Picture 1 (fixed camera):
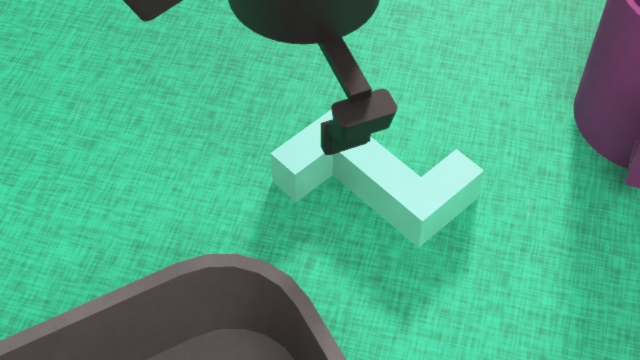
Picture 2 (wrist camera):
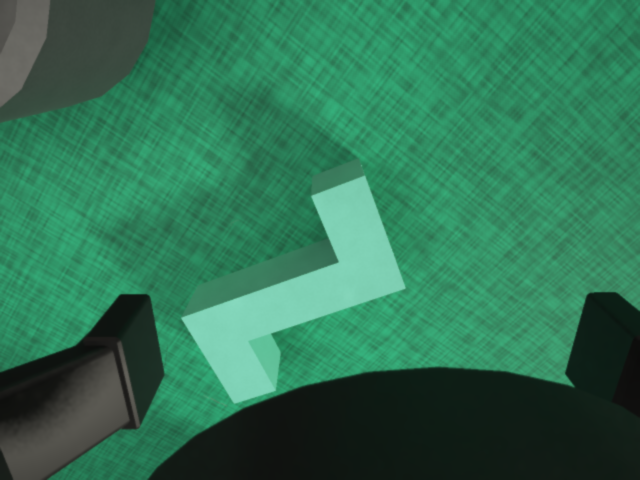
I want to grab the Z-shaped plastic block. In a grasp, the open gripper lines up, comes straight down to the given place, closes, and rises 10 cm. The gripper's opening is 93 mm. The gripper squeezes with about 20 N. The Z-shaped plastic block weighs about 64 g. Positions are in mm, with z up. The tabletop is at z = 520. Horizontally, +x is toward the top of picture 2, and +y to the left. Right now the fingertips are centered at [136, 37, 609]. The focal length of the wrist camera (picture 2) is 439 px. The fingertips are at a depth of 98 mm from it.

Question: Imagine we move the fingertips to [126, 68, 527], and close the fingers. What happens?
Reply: A finger hits the Z-shaped plastic block on the way in.

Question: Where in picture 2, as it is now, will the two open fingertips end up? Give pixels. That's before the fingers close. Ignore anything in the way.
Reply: [154, 234] and [384, 233]

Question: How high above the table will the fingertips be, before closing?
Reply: 7 mm

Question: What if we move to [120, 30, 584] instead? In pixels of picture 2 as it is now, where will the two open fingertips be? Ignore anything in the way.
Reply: [219, 329] and [538, 328]

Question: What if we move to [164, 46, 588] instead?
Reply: [134, 187] and [518, 185]

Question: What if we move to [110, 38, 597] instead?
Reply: [185, 386] and [525, 385]

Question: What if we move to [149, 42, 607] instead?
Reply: [131, 280] and [560, 278]

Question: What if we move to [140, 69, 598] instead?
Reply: [39, 292] and [422, 291]
